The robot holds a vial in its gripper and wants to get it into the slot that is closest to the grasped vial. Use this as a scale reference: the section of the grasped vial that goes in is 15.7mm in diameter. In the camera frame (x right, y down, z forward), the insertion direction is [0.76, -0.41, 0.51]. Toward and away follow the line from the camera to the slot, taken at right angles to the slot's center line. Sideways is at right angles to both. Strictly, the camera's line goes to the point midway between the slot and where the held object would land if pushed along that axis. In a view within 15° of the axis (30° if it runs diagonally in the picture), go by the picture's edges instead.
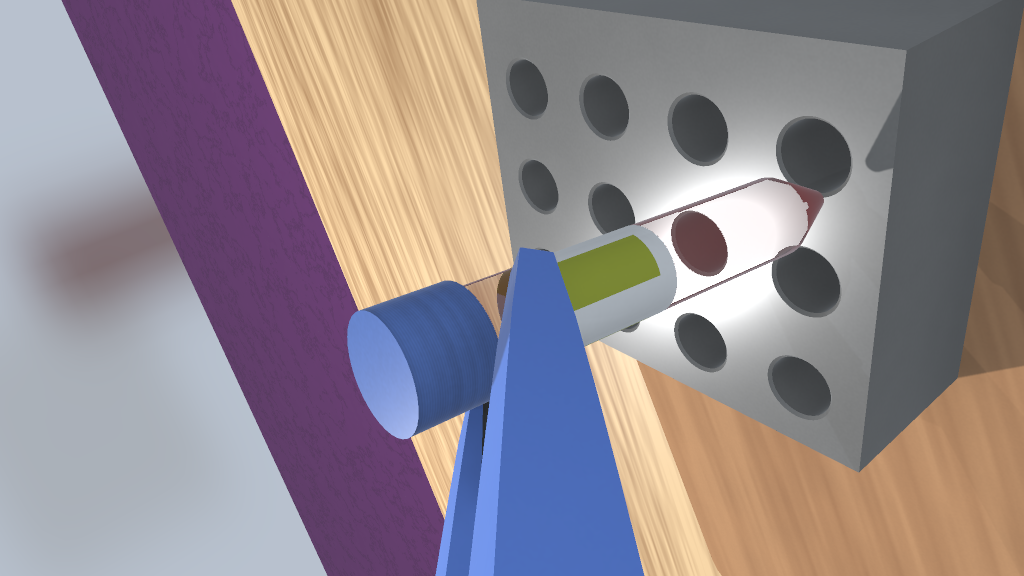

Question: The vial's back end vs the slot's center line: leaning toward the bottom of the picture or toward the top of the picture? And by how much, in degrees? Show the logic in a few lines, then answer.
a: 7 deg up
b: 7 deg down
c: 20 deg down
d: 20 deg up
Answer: Tip at (815, 199)
50 mm back along its center line: (643, 269)
If it were straight, that would be at (650, 303)
The difference has a component of 33.2 px toward the top of the picture
At about 5.83 px/mm, that's 33.2 / 5.83 = 5.7 mm
Its back end leans asin(5.7 / 50) = 7° that way, so its tip points toward the bottom of the picture
=> a
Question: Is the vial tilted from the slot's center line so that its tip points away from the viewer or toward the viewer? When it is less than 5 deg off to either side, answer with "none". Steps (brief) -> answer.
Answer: Tip at (815, 199)
50 mm back along its center line: (643, 269)
If it were straight, that would be at (650, 303)
The difference has a component of 10.5 px toward the viewer
At about 3.65 px/mm, that's 10.5 / 3.65 = 2.9 mm
Its back end leans asin(2.9 / 50) = 3° that way, so its tip points away from the viewer
=> none
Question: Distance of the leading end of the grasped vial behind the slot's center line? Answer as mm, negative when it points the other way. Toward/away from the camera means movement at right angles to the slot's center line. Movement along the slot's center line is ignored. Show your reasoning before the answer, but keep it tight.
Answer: Tip at (815, 199), slot at (812, 157)
Gap along the axis ≈ 8.6 mm
Pushed straight in, it lands at (839, 184)
Its miss has a component of 7.2 px toward the viewer
Scale that way ≈ 4.03 px/mm
Offset = 7.2 / 4.03 = 1.8 mm
=> -1.8
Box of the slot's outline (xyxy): [779, 119, 848, 194]
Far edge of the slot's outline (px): (786, 174)
